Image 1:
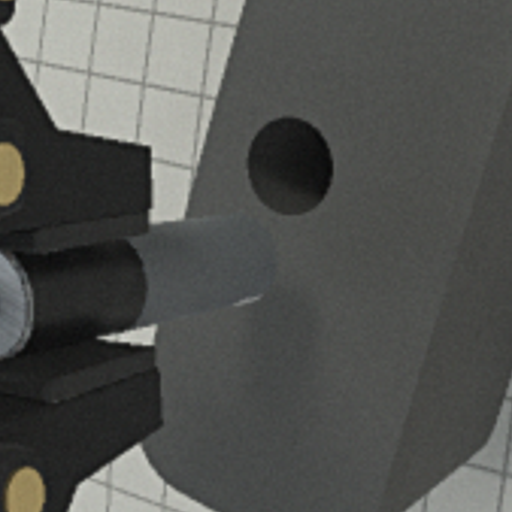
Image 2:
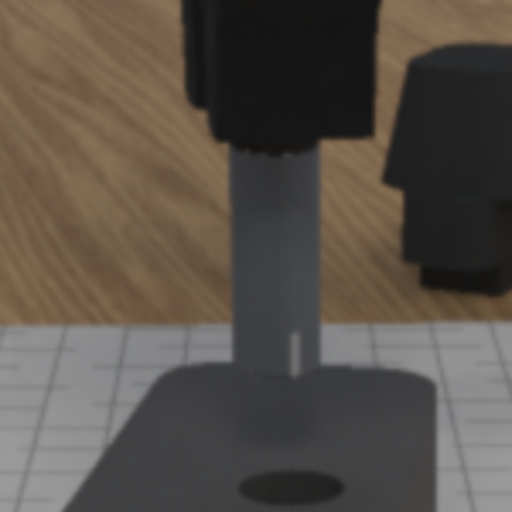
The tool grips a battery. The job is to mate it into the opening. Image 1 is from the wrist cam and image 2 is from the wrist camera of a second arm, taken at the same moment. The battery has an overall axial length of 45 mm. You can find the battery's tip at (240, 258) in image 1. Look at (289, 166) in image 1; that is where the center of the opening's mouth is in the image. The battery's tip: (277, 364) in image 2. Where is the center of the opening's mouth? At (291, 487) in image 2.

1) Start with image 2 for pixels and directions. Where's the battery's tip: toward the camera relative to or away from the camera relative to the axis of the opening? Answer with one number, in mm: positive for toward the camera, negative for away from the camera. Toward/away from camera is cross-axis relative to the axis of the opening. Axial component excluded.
-10

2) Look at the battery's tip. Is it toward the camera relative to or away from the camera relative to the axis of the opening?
away

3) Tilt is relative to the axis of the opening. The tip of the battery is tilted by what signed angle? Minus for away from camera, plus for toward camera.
-2°

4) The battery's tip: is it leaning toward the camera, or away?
away

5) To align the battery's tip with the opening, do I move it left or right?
right

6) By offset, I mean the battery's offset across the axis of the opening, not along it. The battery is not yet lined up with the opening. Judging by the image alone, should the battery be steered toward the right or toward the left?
Toward the right
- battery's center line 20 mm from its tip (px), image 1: (142, 275)
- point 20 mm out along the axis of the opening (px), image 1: (203, 177)
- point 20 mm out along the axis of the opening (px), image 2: (288, 322)
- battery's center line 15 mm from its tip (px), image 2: (275, 242)
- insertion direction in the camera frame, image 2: [-0.02, 0.92, 0.40]
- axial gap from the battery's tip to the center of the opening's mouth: 12 mm
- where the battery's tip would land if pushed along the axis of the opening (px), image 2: (279, 459)
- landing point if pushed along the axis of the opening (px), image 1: (289, 246)
